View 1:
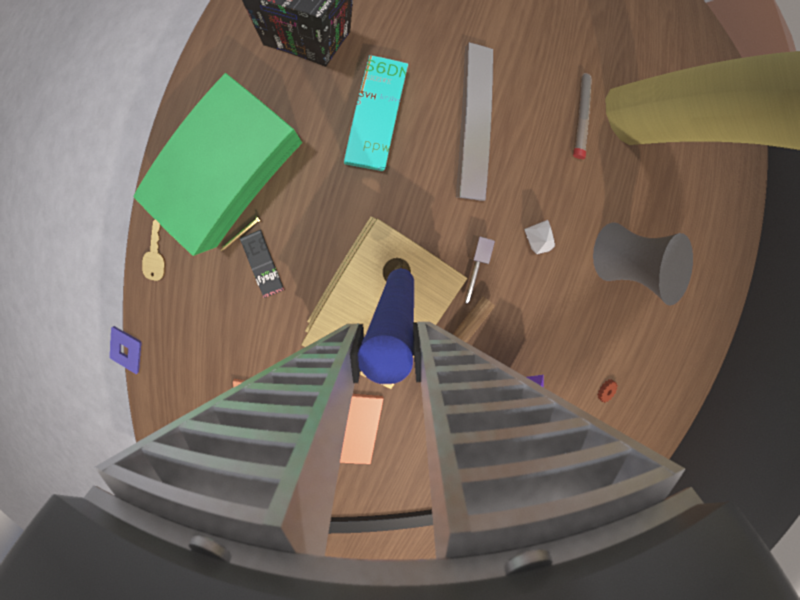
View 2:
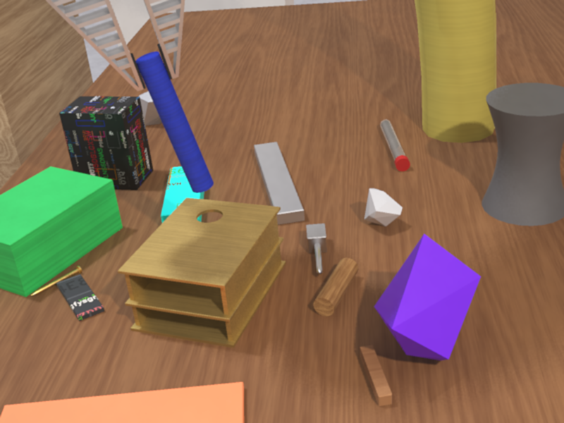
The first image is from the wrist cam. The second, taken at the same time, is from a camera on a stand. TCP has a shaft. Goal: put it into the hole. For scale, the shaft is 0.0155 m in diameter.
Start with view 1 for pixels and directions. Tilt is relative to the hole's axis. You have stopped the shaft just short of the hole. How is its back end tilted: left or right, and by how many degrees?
Left, 13°
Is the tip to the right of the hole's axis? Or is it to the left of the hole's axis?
left
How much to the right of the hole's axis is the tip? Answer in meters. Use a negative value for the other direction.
-0.002
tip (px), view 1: [400, 282]
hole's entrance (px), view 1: [396, 271]
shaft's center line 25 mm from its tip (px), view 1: [398, 293]
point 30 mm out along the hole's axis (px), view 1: [405, 283]
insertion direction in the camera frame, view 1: [-0.18, -0.29, 0.94]
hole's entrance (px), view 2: [209, 215]
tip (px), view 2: [202, 186]
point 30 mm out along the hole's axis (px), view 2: [203, 177]
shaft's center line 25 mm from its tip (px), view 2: [189, 154]
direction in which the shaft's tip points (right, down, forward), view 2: [0.30, 0.81, 0.50]
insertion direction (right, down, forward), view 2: [0.08, 0.87, 0.48]
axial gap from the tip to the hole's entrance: 0.024 m
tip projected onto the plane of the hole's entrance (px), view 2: [207, 217]
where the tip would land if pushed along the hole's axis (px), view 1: [394, 273]
